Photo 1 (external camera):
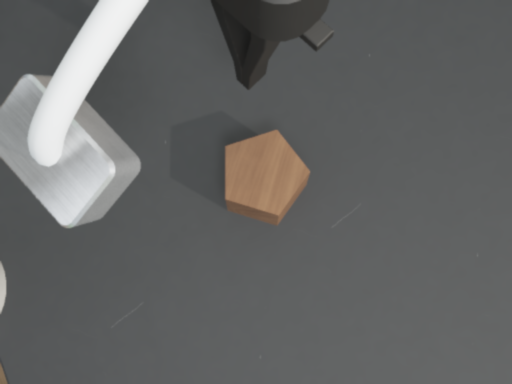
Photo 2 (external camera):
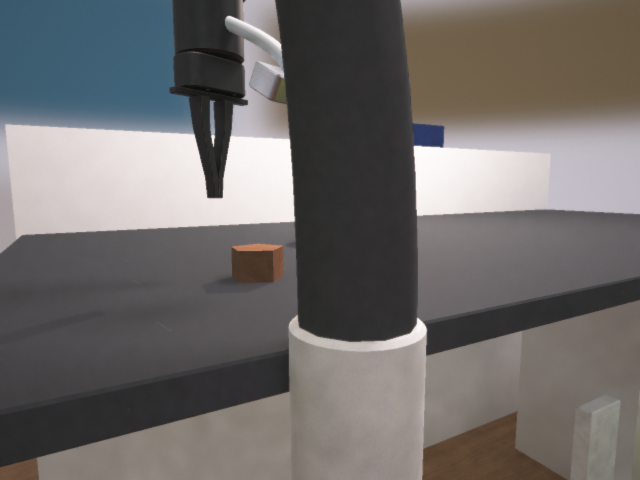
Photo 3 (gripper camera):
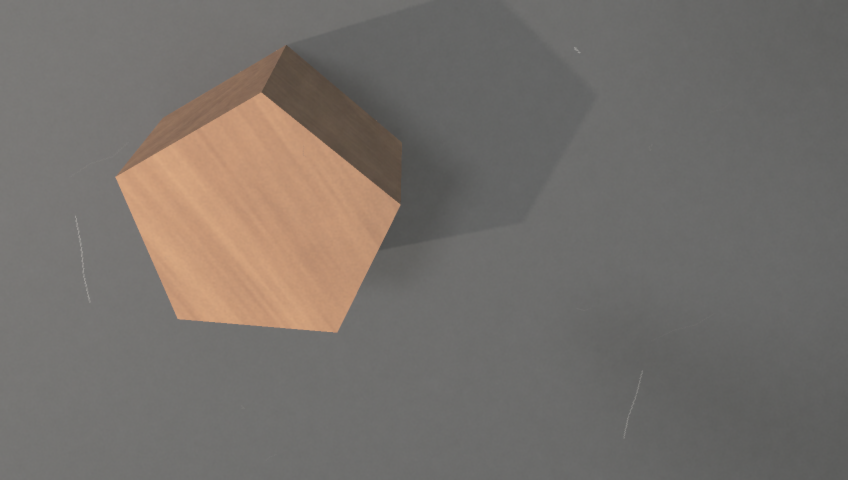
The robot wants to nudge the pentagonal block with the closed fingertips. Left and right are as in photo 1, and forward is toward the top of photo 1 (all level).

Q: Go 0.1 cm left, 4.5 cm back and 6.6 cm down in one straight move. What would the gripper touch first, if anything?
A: The pentagonal block
